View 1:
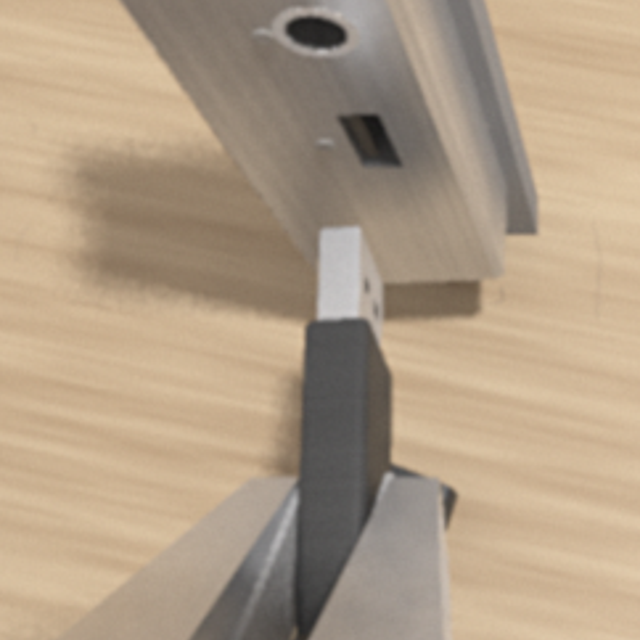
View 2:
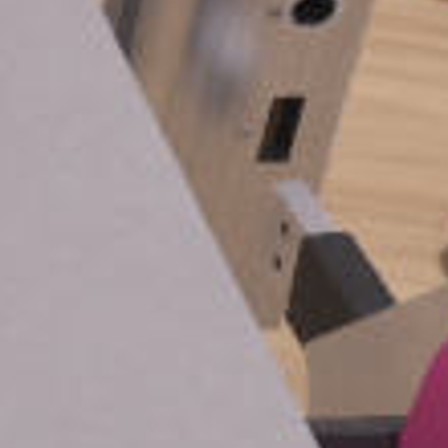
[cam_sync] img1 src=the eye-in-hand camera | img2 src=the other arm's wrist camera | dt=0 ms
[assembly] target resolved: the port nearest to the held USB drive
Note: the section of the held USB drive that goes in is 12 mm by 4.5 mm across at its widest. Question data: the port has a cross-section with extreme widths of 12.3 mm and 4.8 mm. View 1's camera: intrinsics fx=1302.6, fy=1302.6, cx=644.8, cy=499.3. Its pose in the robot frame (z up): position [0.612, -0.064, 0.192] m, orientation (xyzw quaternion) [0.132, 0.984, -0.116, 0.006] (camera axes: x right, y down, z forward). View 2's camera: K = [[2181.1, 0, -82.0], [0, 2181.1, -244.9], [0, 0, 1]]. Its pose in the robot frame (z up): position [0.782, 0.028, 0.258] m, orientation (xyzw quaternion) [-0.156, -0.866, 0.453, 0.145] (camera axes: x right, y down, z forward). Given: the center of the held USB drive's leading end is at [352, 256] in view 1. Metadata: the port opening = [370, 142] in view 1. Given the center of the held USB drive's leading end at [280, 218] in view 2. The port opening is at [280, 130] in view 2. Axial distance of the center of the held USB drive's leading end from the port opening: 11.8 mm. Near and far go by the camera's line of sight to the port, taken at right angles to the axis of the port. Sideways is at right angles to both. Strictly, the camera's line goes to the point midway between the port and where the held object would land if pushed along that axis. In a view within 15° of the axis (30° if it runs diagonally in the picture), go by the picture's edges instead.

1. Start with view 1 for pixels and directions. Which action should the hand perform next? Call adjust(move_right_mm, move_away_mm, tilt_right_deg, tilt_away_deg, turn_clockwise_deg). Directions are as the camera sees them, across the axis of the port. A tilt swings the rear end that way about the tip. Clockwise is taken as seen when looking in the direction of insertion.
adjust(1.7, -5.1, -1, 10, -2)
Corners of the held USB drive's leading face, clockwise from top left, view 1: [319, 227], [360, 225], [382, 283], [344, 286]
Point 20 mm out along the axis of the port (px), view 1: [365, 308]
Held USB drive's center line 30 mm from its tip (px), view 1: [346, 497]
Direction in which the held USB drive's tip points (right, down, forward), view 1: [-0.07, -0.92, 0.38]
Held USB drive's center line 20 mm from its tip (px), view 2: [342, 315]
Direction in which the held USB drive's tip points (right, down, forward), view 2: [-0.24, -0.42, 0.88]
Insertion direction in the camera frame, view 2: [-0.17, -0.56, 0.81]
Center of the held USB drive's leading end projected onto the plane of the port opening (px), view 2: [253, 155]
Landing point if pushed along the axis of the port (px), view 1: [355, 162]
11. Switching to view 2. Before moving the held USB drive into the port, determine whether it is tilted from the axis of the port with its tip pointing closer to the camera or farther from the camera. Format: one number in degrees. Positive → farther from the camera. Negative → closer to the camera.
7
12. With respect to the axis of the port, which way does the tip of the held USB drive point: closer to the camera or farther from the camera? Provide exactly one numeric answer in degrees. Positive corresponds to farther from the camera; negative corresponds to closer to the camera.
7
